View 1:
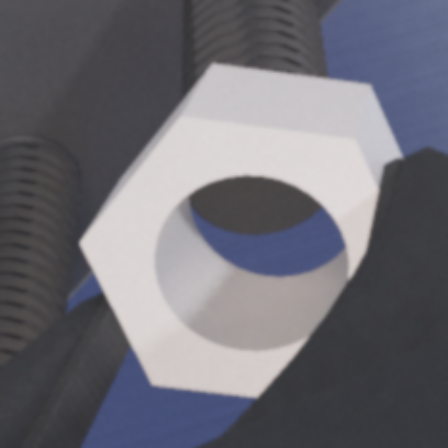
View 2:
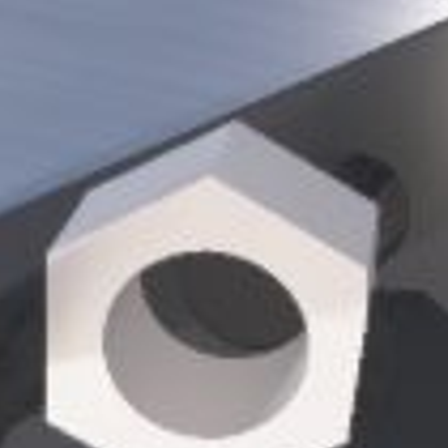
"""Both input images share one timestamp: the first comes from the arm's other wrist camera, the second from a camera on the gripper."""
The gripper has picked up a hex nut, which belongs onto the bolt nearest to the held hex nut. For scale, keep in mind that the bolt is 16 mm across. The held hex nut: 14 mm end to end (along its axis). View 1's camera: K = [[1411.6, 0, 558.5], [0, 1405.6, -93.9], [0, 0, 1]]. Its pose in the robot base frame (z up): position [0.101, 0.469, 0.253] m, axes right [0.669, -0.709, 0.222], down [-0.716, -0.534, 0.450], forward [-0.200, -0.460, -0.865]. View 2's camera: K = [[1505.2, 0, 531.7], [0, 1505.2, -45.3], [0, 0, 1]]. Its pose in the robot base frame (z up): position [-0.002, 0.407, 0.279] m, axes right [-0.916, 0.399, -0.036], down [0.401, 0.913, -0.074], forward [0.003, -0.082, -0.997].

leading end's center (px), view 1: (276, 197)
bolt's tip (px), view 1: (261, 176)
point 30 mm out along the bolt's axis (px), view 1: (276, 405)
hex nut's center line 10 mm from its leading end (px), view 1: (259, 245)
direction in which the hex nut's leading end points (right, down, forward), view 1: [-0.03, -0.23, 0.97]
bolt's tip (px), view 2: (259, 267)
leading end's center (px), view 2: (232, 274)
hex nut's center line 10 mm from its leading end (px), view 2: (214, 325)
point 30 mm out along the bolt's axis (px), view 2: (171, 321)
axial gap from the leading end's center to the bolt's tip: 4.4 mm
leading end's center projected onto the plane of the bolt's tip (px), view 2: (243, 267)
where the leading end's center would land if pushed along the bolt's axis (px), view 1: (274, 169)

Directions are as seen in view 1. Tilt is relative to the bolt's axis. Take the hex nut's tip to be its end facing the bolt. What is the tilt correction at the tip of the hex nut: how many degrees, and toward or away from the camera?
14° toward the camera

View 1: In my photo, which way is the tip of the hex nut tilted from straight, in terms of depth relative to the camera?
Away from the camera

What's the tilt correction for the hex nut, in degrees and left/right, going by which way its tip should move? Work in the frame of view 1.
11° left

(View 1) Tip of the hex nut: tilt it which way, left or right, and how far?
11° to the left

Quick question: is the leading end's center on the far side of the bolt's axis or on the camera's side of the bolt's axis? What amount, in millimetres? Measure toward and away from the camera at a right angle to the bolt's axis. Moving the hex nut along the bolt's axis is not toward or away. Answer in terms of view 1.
camera's side, 0.7 mm

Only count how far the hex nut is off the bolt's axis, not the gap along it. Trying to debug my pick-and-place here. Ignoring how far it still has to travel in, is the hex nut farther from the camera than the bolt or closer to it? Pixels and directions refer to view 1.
Closer
